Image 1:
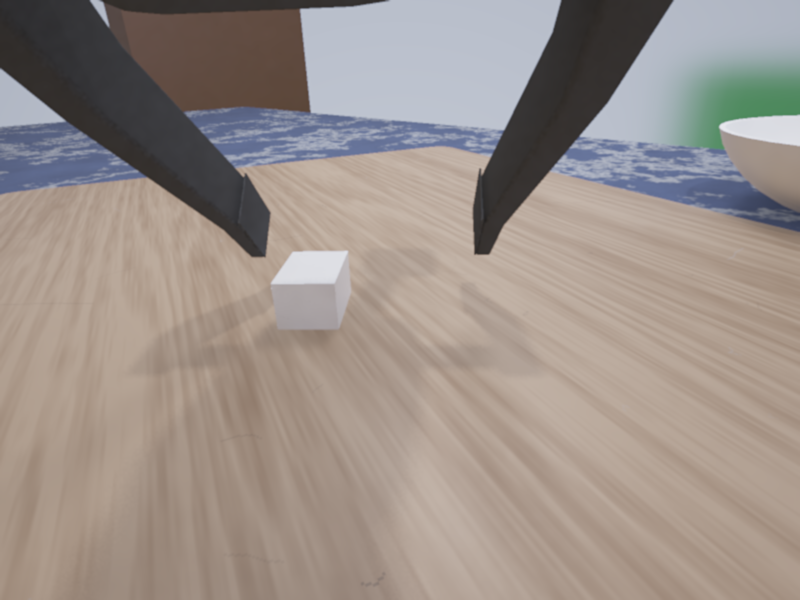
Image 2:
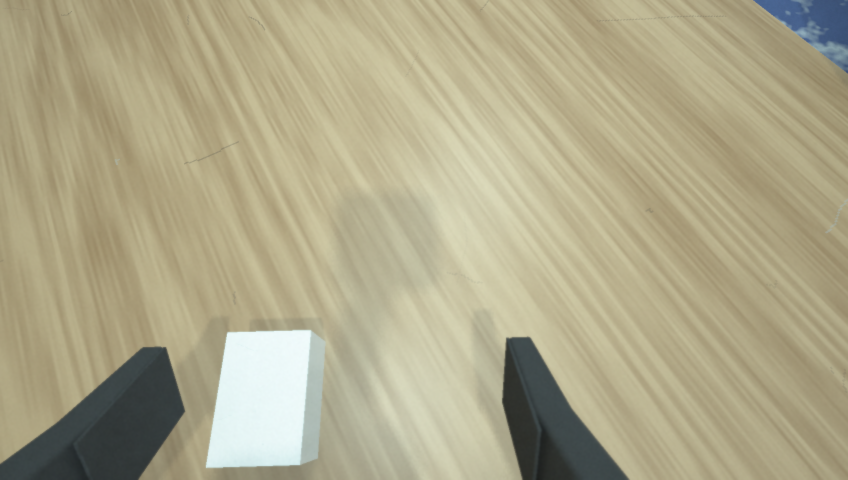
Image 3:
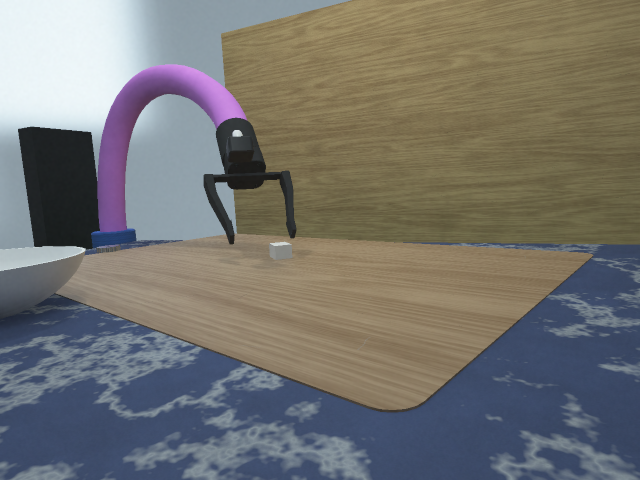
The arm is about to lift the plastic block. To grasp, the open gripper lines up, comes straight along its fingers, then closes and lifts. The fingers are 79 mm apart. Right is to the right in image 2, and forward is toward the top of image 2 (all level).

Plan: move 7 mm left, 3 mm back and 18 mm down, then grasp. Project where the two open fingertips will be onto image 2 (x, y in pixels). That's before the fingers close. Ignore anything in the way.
(185, 397) and (468, 389)

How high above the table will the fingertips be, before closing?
13 mm

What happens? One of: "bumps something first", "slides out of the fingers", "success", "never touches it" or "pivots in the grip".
success
